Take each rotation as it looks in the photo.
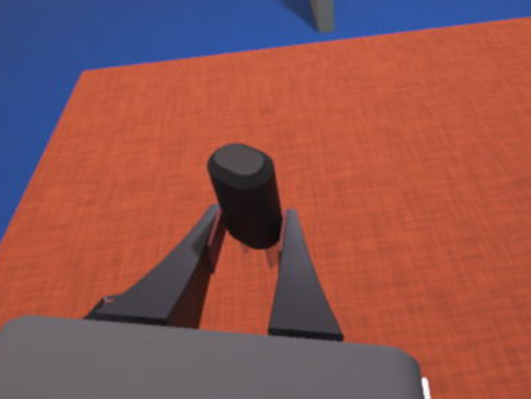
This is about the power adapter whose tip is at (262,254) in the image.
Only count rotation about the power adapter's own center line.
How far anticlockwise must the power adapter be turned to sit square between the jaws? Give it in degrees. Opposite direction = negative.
28
